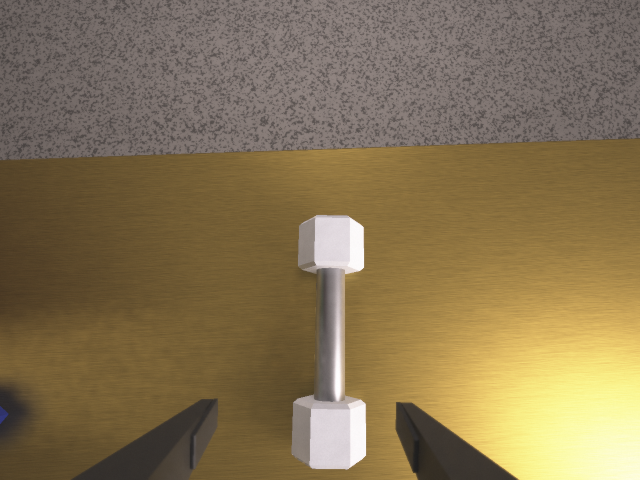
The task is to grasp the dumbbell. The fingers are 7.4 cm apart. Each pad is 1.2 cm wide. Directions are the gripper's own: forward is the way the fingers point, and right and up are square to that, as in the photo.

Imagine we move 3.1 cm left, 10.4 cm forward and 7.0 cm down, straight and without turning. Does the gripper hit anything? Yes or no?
Yes

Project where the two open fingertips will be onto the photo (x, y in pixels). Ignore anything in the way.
[211, 440] and [317, 442]
